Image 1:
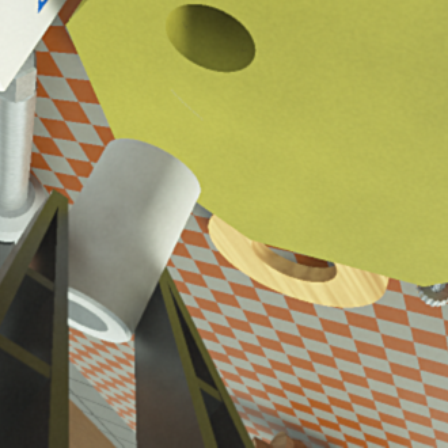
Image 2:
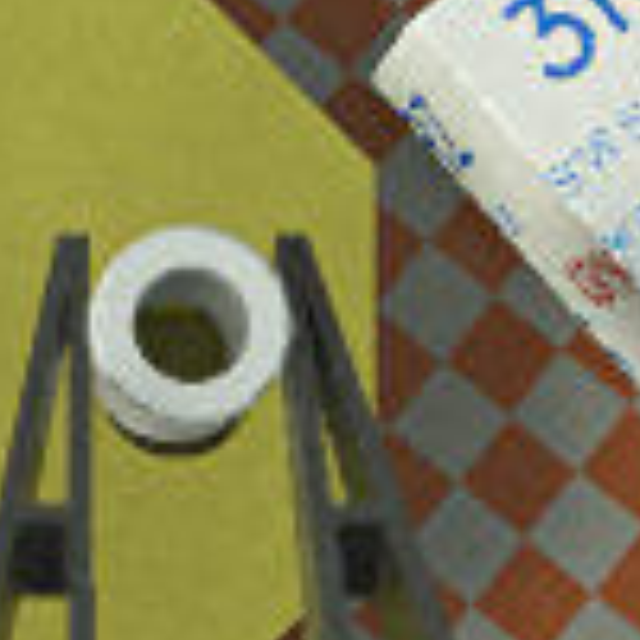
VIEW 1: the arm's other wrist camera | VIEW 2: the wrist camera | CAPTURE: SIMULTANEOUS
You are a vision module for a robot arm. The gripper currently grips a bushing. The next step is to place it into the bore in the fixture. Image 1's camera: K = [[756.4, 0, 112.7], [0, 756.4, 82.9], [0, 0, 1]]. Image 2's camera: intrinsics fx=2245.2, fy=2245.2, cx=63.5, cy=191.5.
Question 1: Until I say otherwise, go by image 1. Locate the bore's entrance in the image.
[209, 39]
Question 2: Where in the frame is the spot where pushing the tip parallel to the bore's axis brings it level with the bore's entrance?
[214, 46]
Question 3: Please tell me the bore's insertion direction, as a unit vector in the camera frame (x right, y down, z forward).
[0.43, -0.73, 0.53]
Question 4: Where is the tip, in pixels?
[151, 171]
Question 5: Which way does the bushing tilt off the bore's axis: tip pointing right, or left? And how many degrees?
right, 1°
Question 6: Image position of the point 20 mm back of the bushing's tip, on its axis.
[84, 300]
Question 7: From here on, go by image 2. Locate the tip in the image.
[174, 353]
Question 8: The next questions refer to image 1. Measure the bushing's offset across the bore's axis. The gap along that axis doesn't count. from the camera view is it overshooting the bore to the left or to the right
to the right
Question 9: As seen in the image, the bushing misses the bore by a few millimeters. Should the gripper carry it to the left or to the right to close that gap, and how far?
To the left, 1.2 mm
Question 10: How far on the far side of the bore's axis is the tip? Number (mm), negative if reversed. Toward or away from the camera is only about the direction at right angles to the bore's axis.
1.0
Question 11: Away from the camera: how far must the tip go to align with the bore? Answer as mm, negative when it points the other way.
-1.0
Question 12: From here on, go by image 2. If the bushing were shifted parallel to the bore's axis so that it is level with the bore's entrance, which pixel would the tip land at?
[161, 371]
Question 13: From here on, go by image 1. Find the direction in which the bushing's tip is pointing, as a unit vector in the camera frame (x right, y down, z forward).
[0.44, -0.74, 0.51]
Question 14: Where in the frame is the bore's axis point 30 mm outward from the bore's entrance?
[128, 198]
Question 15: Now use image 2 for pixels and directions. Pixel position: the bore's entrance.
[177, 377]
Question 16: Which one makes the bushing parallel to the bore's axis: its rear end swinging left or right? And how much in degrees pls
0°
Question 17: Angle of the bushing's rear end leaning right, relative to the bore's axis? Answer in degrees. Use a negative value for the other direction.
0
